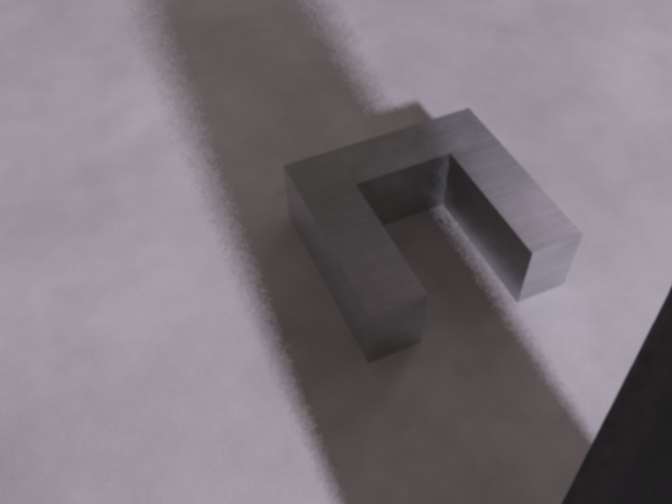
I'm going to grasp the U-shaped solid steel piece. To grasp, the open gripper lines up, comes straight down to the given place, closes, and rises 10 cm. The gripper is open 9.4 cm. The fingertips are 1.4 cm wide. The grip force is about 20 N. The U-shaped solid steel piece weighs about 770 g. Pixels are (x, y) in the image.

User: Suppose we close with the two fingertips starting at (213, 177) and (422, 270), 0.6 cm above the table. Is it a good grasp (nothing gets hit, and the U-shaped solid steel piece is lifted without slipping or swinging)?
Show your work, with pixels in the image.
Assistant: Way in: clear.
The fingers overlap it by 2.2 cm from their tips.
Width at the pads: 4.0 cm
Once gripped, the pads press on it about 20° from head-on.
Weight: about 770 g
Center of mass: (415, 214), 3.0 cm horizontally from the middle of where it's gripped
The pads can hold that.
Answer: Yes
